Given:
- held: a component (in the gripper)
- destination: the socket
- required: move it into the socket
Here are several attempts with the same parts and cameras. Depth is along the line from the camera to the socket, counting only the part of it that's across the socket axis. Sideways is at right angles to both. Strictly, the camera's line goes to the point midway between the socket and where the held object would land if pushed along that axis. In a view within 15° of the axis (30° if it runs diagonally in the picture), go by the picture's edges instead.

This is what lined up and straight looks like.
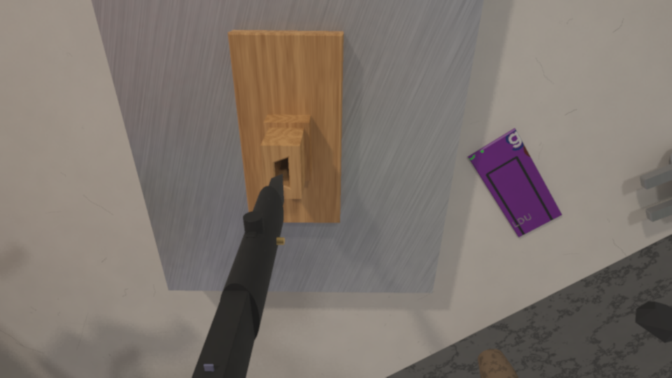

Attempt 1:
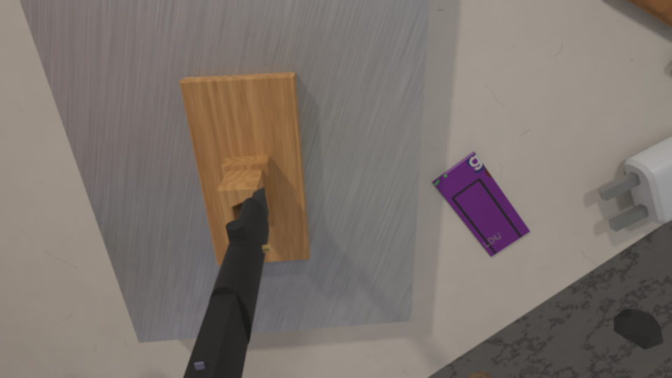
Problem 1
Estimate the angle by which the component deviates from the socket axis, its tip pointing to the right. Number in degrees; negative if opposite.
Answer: 0
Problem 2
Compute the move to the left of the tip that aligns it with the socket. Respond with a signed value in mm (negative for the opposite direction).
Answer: +5
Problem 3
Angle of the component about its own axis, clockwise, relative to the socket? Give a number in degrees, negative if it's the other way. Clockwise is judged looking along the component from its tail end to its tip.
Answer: -3
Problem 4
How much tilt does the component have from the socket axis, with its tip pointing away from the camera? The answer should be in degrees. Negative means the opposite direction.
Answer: 0
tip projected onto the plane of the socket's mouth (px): (261, 196)

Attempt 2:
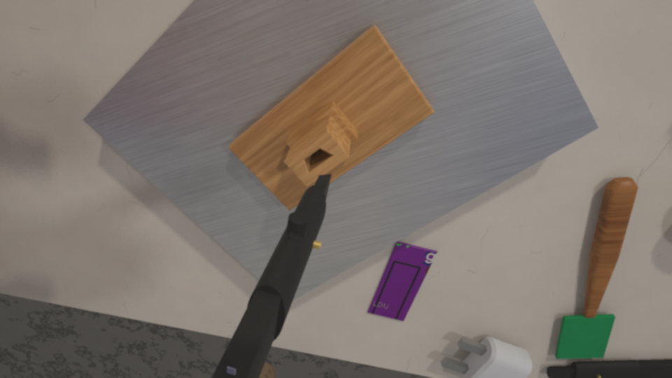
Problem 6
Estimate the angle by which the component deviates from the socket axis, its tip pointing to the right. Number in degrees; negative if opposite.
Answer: +6
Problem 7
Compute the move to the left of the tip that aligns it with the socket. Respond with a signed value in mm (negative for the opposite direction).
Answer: +5
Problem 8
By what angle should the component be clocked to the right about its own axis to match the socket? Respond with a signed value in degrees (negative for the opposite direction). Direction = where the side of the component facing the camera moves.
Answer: +40
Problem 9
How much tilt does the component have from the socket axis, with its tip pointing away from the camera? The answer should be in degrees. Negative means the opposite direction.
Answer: -2
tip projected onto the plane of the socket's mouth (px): (329, 158)

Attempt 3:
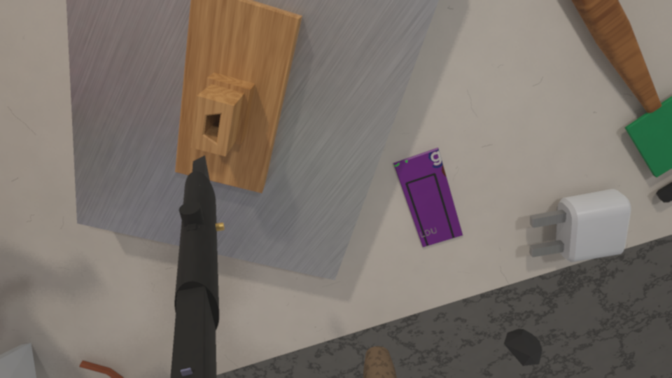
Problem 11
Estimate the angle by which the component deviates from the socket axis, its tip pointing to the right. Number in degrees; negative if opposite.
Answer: -16
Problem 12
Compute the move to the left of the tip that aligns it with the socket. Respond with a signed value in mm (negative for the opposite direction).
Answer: +4
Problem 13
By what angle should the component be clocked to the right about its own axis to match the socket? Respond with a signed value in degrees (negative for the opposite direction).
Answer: +15
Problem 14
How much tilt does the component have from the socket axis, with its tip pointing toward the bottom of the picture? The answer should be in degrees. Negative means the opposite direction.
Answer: -6
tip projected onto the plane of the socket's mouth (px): (224, 136)

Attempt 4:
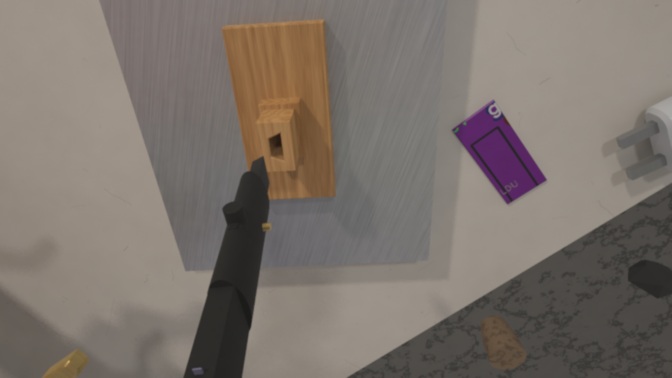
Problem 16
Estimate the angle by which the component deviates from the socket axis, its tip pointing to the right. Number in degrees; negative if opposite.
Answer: -5
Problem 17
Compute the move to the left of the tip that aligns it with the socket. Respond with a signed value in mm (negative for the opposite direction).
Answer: -2
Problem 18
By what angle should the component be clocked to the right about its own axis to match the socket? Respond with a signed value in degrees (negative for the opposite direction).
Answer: +2
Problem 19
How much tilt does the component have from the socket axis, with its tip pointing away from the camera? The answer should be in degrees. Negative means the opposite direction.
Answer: -3
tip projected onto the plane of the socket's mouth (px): (274, 135)

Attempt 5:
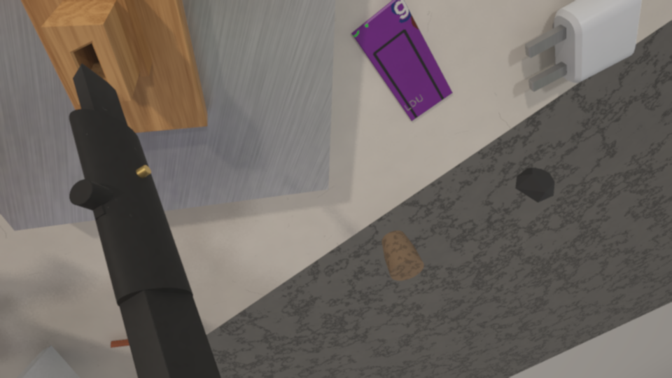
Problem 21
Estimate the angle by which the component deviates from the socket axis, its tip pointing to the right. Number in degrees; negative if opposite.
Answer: -23
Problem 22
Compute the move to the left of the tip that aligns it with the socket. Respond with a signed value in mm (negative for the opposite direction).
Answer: +1
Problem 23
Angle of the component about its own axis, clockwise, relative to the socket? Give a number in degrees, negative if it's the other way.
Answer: -24
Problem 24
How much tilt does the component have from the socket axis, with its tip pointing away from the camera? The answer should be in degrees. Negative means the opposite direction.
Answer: -4
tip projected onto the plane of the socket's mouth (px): (100, 55)

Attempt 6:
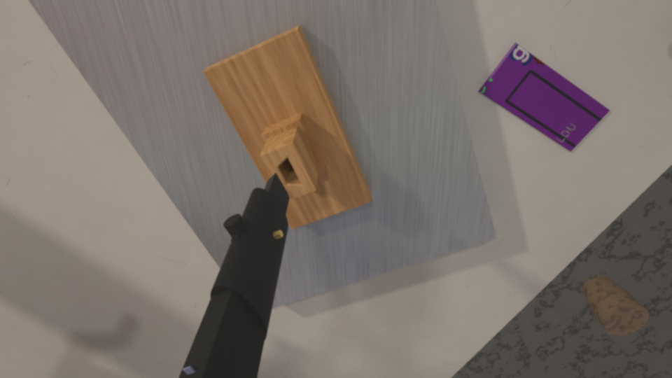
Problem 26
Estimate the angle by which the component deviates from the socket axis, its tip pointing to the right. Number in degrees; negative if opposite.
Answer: 0
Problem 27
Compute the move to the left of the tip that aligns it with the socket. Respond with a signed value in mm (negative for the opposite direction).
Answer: -2
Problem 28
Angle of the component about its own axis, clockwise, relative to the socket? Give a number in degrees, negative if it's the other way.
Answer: -2
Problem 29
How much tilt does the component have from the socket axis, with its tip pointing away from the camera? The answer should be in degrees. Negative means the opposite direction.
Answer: 0
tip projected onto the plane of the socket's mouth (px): (283, 165)

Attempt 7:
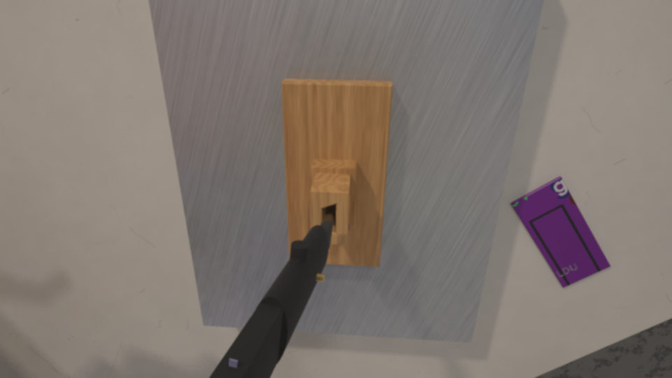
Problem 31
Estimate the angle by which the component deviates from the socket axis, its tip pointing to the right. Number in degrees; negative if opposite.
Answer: +8
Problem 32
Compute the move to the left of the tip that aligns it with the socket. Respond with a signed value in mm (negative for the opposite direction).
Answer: 0
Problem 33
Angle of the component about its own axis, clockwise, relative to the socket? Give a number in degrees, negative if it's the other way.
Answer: +6
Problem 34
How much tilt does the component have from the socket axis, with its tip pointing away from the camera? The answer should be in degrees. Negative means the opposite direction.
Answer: +7
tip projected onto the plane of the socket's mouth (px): (328, 223)
